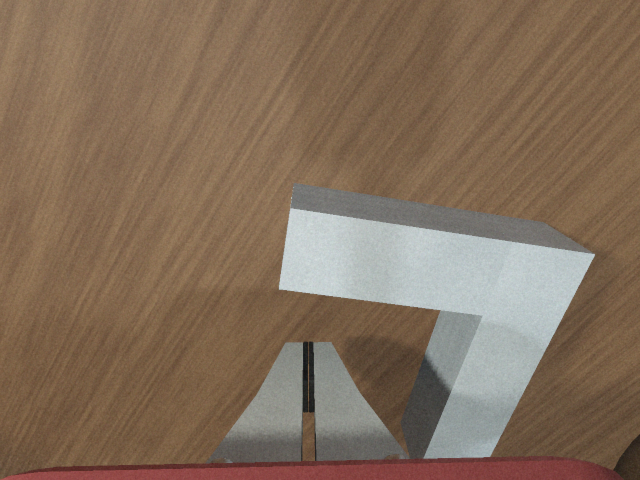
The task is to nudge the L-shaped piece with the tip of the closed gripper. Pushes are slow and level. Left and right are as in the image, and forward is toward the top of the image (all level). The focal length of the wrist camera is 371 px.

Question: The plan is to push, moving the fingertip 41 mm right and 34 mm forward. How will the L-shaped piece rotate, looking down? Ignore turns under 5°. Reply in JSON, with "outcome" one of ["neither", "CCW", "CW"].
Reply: {"outcome": "CW"}

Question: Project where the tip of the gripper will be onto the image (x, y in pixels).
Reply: (439, 267)

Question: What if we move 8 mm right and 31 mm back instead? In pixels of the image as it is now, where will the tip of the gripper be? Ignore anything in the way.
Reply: (330, 421)
